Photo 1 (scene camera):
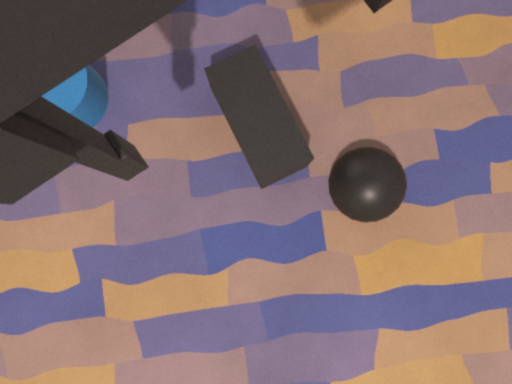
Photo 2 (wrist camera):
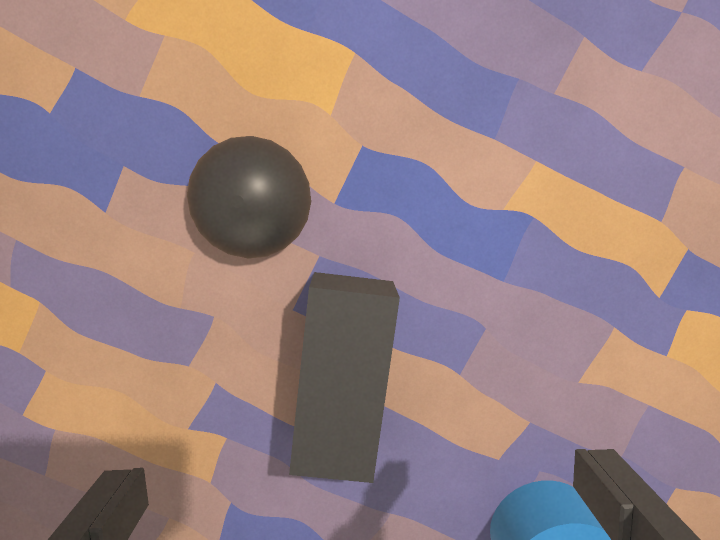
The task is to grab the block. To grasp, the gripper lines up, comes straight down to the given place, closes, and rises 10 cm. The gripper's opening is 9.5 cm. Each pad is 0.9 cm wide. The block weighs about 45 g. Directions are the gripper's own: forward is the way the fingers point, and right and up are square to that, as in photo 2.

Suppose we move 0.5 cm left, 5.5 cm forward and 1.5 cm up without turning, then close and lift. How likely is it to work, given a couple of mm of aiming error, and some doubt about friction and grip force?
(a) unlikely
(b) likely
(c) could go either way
c
